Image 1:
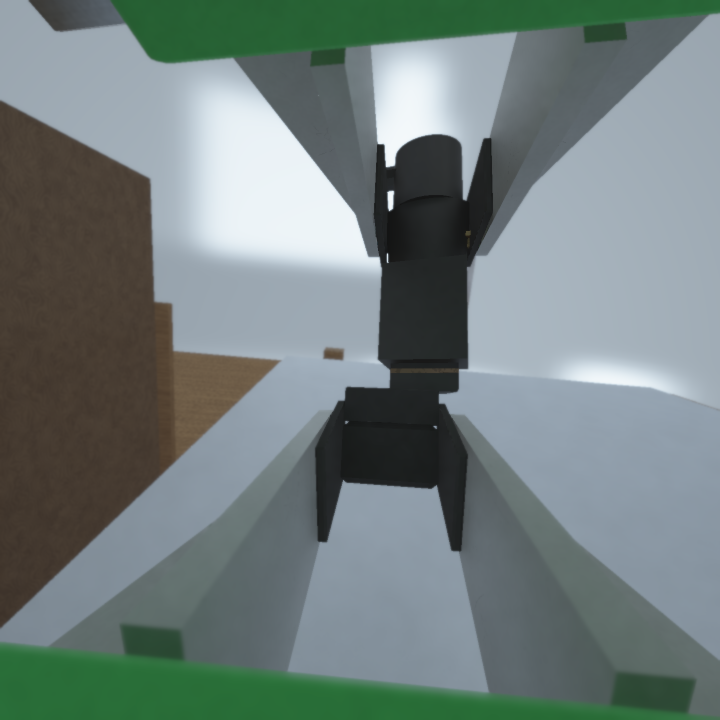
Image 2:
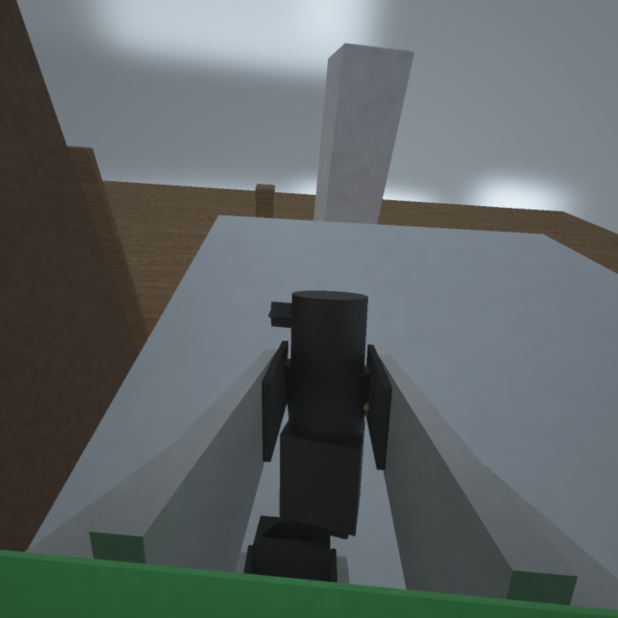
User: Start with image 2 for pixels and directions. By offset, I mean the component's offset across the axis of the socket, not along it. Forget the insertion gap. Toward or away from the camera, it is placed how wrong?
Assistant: Too far away from the camera
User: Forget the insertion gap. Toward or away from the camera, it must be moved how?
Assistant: Toward the camera
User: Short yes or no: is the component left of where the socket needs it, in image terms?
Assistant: No
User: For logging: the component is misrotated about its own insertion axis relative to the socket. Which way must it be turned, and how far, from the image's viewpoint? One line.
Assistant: counterclockwise 11 degrees
